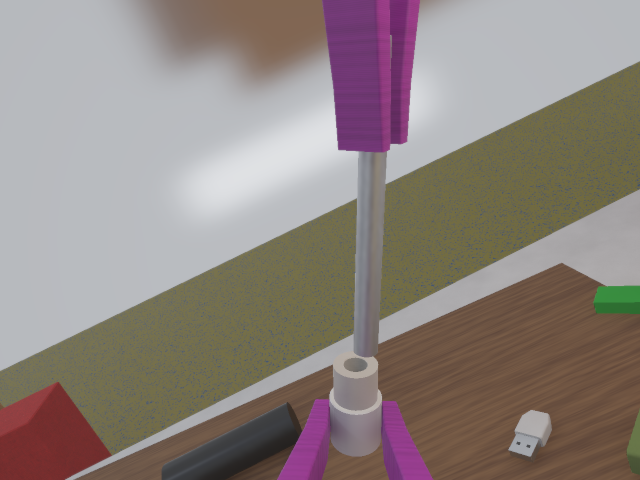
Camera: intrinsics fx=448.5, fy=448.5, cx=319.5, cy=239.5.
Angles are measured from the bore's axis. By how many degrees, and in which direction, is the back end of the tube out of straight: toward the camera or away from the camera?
2°, away from the camera
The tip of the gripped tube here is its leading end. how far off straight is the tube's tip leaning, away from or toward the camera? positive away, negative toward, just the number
-2°
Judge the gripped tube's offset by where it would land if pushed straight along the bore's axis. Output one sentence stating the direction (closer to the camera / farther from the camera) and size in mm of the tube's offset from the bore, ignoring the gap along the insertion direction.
The tube is 6 mm closer to the camera.
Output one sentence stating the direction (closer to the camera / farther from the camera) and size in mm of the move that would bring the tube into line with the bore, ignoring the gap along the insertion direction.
Move it 6 mm farther from the camera.
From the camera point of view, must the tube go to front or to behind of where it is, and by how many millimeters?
To behind, 6 mm
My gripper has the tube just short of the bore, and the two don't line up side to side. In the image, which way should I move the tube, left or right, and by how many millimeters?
Left, 3 mm
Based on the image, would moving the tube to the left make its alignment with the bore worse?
No
